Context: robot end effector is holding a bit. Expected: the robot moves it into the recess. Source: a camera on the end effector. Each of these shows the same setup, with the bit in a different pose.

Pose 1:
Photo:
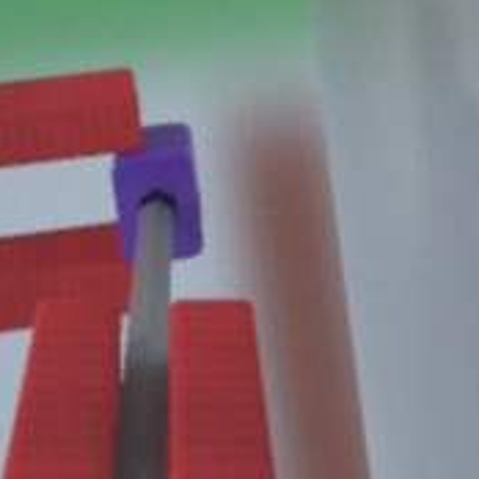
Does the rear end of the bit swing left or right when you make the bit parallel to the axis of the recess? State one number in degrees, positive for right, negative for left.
0
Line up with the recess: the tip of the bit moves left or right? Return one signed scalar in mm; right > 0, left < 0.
0.3
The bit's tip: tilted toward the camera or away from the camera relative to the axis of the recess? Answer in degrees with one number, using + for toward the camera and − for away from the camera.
0
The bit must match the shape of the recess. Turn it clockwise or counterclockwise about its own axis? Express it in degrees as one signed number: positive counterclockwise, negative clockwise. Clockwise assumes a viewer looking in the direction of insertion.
9

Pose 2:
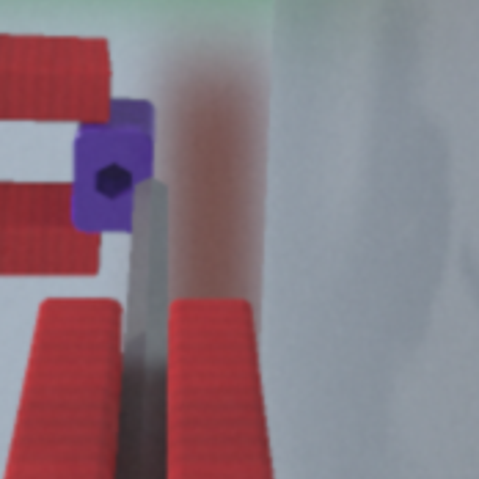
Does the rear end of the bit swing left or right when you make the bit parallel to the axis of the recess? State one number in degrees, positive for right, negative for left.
-1
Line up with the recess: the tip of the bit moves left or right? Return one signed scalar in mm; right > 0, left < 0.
-6.6
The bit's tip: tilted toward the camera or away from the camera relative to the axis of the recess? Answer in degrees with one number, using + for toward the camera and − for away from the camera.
2
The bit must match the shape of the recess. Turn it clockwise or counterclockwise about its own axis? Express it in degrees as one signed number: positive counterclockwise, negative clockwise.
-1

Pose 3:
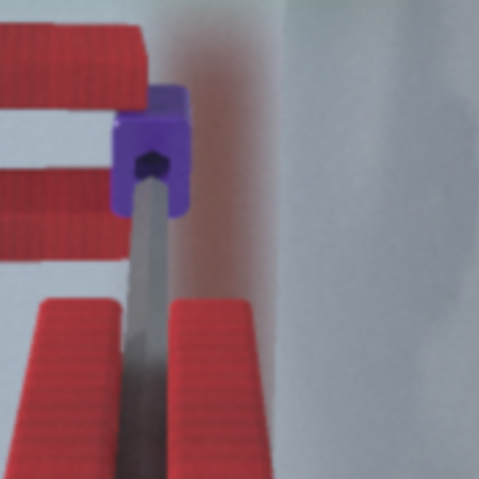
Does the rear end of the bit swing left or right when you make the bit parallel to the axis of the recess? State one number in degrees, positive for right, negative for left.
0
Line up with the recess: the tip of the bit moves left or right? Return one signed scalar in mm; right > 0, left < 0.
0.0
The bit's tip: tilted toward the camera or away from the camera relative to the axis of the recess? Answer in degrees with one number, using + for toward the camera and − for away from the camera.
0
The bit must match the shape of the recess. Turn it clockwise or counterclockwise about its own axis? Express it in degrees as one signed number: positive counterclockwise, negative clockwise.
0

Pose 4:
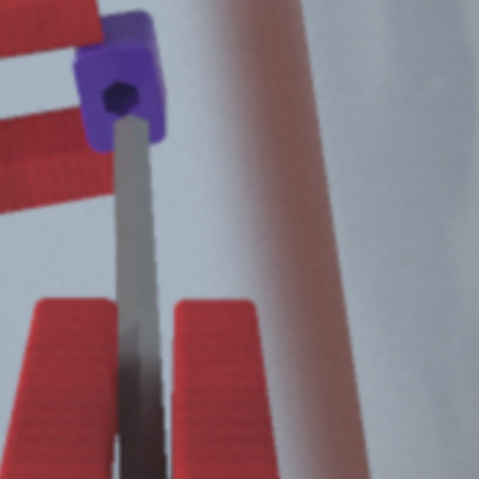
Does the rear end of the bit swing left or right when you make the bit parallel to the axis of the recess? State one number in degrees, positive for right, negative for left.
-3
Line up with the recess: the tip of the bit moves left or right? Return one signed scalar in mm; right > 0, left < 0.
-1.9
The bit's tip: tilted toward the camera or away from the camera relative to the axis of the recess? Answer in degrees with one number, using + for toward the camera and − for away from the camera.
12
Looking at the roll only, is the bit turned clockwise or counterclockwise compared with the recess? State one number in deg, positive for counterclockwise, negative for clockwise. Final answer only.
-10

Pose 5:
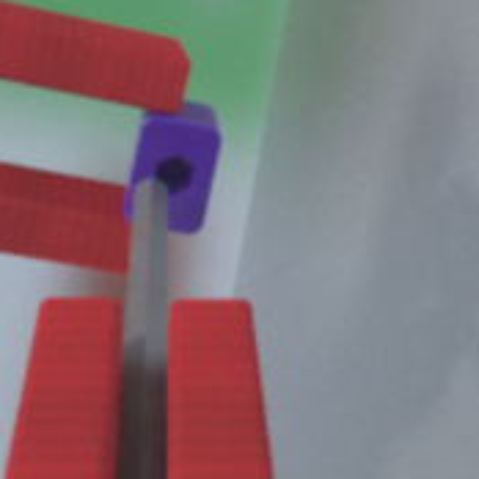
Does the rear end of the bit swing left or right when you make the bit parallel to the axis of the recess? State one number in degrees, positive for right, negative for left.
0
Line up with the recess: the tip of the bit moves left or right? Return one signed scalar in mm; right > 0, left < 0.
3.8
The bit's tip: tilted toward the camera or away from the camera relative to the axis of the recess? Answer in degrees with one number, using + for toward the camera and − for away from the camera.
9
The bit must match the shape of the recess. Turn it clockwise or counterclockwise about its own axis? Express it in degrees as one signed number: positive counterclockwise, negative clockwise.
-11
